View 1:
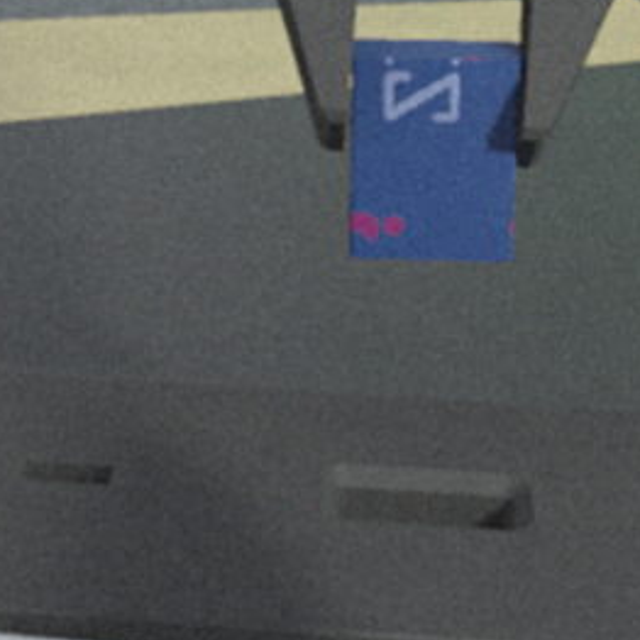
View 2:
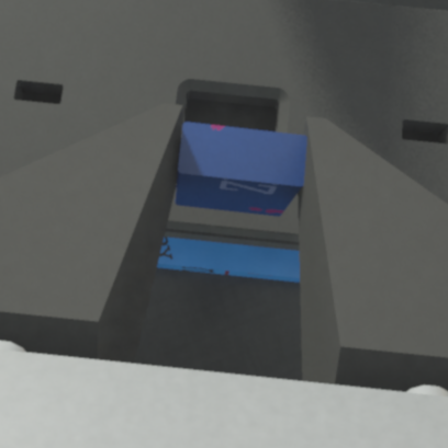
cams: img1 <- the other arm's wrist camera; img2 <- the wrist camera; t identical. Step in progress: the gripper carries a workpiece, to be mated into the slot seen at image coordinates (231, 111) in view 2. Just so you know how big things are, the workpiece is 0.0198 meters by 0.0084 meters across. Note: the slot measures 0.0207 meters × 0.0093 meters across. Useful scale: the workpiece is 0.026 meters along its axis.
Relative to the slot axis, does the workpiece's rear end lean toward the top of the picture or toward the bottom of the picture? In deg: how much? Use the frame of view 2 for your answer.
0°

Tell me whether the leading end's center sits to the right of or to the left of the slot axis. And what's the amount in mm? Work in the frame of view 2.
Left, 1.4 mm

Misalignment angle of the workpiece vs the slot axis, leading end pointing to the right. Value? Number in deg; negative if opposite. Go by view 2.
-2

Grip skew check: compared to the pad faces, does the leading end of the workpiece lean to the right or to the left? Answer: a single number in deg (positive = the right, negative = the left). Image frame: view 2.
-4

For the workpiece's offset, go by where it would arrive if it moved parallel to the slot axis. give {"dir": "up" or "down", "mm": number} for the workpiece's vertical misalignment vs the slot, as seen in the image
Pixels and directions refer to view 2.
{"dir": "down", "mm": 22.3}
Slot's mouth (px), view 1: [427, 496]
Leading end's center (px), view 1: [429, 247]
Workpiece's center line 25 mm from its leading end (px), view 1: [435, 53]
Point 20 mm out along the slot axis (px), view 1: [438, 340]
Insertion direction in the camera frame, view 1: [-0.04, 0.94, 0.33]
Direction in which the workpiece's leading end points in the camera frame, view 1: [0.00, 0.94, 0.33]
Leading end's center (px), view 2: [230, 189]
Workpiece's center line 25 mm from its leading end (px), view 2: [243, 154]
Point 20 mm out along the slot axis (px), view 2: [236, 80]
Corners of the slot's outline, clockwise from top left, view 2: [186, 86], [280, 96], [277, 137], [182, 127]
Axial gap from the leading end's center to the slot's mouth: 22.3 mm
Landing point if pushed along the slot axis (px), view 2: [226, 212]
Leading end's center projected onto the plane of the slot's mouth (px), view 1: [418, 408]

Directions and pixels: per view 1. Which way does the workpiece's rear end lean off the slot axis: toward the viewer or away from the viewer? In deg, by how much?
0°

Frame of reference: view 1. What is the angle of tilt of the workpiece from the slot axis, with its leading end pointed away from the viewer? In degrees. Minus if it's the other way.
0
